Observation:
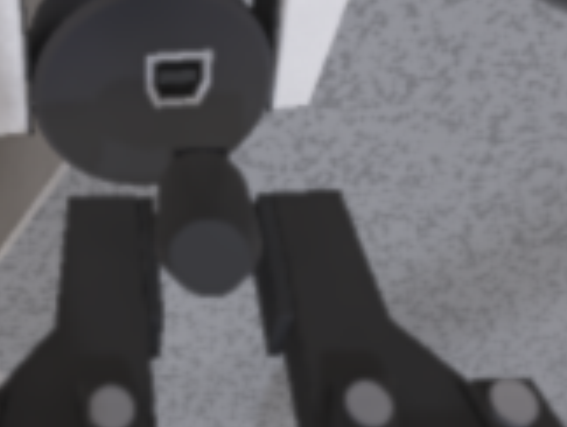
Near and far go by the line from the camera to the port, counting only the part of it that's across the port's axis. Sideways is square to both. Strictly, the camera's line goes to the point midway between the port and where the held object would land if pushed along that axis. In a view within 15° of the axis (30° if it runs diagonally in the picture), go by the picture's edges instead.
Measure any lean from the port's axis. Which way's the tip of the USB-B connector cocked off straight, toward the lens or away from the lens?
Away

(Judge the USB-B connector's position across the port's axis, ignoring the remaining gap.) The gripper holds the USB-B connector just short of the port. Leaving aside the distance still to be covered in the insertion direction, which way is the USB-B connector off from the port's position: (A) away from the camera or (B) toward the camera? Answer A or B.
A

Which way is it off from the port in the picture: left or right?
Left

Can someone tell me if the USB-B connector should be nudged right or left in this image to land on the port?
It should be nudged right.

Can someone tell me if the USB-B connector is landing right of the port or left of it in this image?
It's landing left of it.

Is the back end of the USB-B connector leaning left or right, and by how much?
Left, 3°

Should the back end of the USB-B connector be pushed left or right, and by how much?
Right, 3°

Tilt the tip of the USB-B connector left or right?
Left
